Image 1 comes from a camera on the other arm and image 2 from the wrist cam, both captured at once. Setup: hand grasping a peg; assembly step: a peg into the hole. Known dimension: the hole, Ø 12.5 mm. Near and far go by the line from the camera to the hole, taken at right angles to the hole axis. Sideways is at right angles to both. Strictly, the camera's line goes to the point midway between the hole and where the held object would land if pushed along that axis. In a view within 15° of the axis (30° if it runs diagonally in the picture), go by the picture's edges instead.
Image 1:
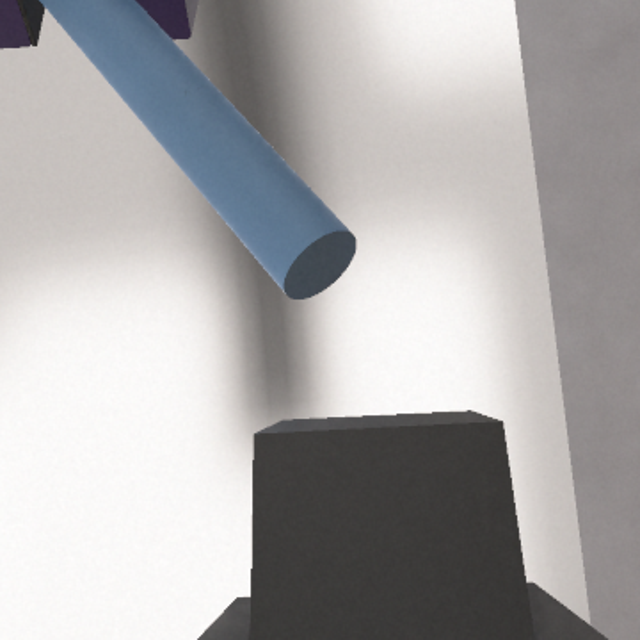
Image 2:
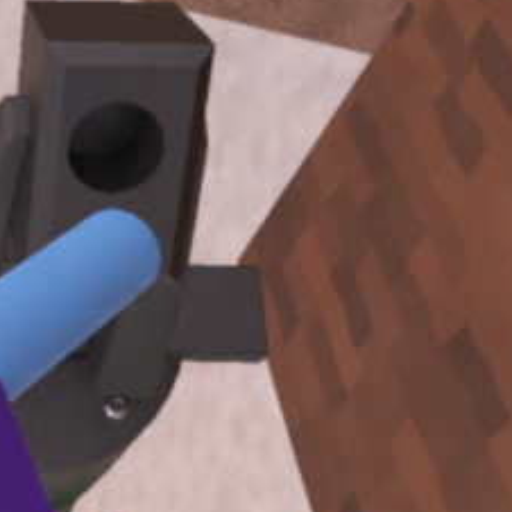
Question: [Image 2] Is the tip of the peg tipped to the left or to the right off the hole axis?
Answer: right
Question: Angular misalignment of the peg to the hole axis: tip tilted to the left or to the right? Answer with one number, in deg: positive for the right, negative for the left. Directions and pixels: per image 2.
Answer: 28
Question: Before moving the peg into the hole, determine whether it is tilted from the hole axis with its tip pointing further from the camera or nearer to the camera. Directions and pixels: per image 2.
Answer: further
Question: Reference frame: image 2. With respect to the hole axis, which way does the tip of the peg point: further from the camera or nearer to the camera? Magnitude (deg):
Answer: further, 20°
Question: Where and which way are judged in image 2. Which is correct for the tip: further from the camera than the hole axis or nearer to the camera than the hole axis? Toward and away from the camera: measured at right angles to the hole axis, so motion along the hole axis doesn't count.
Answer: further
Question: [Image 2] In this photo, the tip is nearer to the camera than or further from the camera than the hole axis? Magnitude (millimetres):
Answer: further, 1 mm
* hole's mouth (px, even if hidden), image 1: (370, 500)
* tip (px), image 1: (320, 265)
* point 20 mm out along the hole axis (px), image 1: (360, 326)
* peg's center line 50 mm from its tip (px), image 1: (112, 30)
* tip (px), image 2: (117, 253)
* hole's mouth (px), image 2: (115, 148)
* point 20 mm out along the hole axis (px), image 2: (147, 205)
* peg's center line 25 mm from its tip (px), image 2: (13, 331)
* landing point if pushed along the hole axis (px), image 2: (80, 172)
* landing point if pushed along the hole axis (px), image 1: (327, 487)
